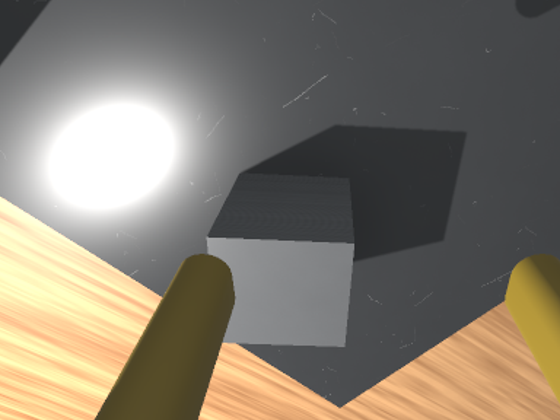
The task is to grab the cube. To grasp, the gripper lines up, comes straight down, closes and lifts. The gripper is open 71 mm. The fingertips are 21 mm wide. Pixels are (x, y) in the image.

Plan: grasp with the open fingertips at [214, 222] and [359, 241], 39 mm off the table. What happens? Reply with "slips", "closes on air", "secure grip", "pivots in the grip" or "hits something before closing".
secure grip
